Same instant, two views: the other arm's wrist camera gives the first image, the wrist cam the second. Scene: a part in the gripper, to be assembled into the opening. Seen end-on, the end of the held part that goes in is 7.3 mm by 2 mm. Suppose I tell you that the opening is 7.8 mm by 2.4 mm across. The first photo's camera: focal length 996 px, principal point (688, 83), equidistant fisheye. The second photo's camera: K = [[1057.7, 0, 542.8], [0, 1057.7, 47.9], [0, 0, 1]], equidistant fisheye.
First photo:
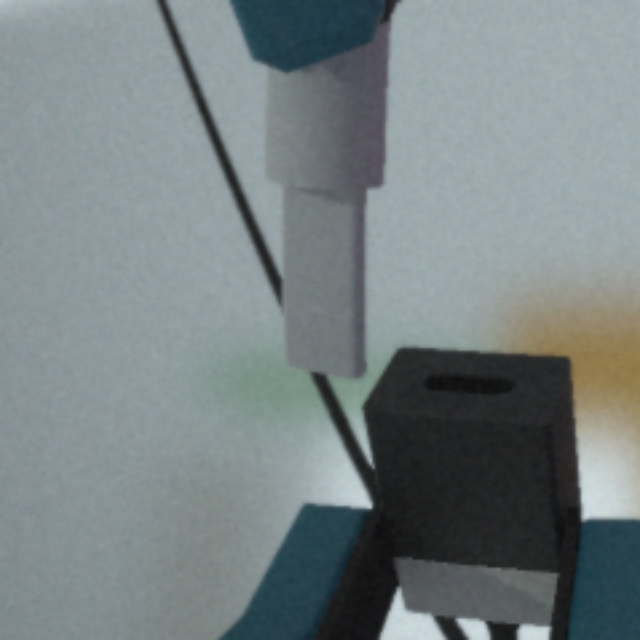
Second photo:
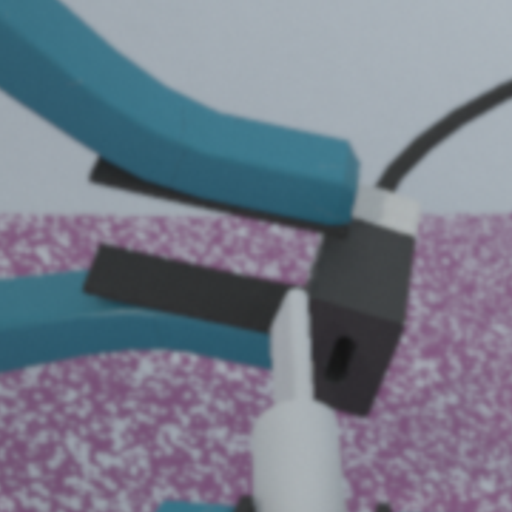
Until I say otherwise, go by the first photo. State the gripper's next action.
Tilt the part's rear end 8° to the left and 10° nearer to the camera, pivoting on its leading end. Turn it 6° anticlockwise, as seen from its rear end. Shift the part 11.8 mm to the right and 3.1 mm further from the camera. Then slide it straight in.
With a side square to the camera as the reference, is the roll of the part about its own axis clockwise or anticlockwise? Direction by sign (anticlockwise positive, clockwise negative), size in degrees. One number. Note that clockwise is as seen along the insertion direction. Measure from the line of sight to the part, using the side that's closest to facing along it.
-29
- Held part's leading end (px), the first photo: (325, 369)
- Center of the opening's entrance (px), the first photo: (468, 383)
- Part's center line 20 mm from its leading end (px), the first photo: (325, 122)
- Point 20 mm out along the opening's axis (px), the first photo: (445, 167)
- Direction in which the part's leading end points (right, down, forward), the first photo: [-0.06, 1.00, 0.05]
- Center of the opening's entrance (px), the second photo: (339, 361)
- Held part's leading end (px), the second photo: (288, 311)
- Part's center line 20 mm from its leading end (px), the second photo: (296, 469)
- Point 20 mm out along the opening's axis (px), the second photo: (315, 494)
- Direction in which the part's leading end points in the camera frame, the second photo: [-0.20, -0.55, 0.81]
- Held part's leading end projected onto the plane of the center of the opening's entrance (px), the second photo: (296, 281)
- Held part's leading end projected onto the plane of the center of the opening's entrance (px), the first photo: (335, 420)
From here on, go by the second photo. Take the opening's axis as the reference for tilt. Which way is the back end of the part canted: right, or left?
It's canted right.
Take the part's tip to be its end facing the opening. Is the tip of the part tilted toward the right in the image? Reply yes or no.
no
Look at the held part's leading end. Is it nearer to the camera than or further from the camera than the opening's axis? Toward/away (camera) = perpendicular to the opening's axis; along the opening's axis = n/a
Nearer
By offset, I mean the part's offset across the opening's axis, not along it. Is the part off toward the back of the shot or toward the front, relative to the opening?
Toward the front
